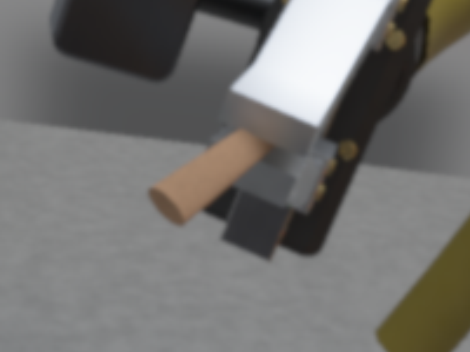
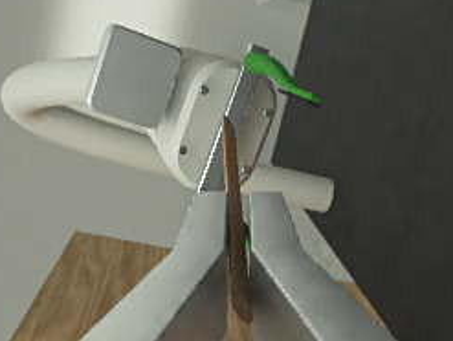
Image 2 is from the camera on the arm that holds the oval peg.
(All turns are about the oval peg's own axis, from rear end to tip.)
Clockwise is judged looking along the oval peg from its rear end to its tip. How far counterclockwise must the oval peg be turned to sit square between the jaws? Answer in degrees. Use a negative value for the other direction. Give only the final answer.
-23.6
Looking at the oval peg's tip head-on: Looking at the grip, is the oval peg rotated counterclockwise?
No
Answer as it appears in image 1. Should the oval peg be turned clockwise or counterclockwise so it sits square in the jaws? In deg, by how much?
23.6° counterclockwise
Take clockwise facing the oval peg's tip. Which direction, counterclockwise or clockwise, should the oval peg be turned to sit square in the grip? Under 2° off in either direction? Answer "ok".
Counterclockwise
